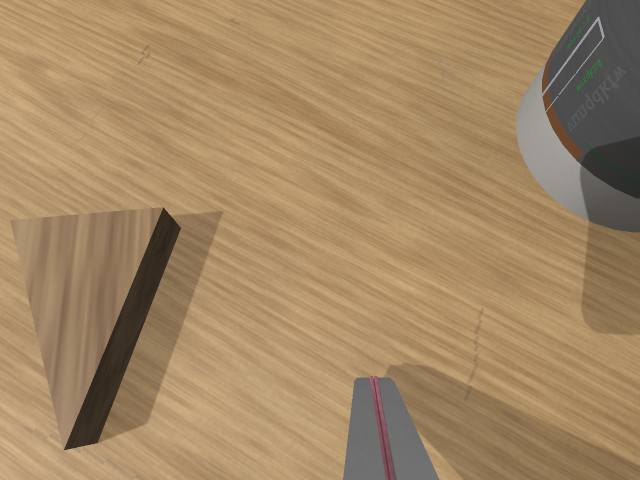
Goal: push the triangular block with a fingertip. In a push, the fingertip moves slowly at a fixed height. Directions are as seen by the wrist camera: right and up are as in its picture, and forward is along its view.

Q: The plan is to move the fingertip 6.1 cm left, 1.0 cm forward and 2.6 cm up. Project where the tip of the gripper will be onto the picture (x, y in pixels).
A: [94, 255]

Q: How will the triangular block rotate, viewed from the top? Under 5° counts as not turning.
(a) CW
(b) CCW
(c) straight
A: b
